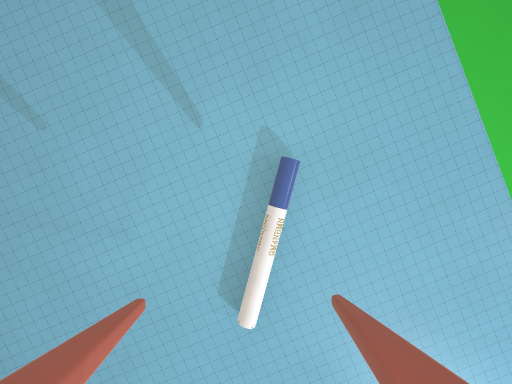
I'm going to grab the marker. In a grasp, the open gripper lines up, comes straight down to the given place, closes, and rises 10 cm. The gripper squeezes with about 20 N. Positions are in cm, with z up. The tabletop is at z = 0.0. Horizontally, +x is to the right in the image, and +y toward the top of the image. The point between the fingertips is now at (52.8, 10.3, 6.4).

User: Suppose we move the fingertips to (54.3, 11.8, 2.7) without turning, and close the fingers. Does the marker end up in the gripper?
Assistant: No

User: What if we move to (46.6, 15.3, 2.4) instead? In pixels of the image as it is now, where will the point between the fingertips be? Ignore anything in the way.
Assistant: (159, 209)

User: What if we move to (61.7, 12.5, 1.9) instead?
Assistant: (356, 244)

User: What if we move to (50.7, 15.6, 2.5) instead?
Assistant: (213, 205)

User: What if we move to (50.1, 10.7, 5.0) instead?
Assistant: (198, 285)

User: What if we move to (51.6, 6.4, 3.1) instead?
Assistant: (225, 330)

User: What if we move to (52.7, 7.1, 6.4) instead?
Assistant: (237, 356)

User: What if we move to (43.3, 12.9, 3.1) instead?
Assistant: (108, 243)
